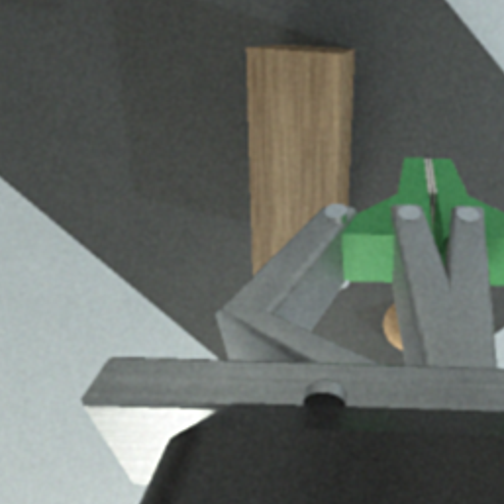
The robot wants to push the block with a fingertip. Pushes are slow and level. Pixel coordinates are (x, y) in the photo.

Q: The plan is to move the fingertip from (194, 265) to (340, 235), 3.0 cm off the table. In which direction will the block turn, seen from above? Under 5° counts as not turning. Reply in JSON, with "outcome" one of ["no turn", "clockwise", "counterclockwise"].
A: {"outcome": "counterclockwise"}
